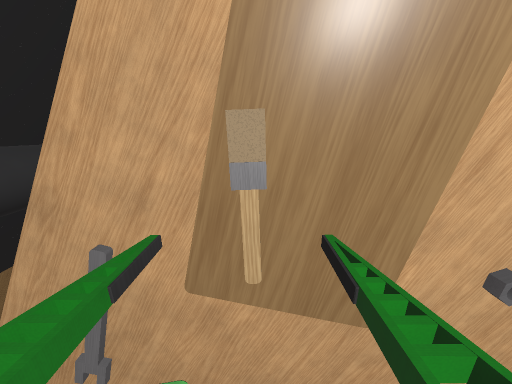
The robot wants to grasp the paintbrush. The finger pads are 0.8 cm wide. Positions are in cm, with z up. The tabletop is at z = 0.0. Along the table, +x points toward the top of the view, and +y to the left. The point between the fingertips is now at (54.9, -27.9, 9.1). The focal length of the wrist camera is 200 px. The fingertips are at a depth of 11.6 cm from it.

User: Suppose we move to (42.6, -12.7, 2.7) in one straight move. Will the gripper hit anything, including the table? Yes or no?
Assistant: No

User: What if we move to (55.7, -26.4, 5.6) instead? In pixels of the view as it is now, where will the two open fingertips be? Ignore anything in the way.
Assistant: (161, 206) and (287, 206)

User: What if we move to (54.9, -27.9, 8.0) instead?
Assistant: (169, 231) and (315, 231)

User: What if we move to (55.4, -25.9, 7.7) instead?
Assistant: (141, 222) and (285, 222)

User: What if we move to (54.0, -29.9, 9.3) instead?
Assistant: (196, 256) and (355, 256)
